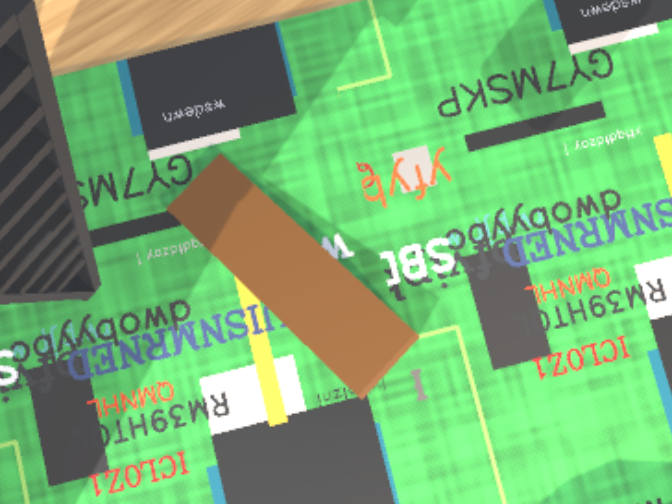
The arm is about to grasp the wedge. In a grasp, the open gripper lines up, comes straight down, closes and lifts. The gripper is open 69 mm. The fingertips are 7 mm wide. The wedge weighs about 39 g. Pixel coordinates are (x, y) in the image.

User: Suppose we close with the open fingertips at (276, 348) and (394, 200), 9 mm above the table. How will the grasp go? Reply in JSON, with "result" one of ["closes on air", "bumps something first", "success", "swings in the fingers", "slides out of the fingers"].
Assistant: {"result": "success"}
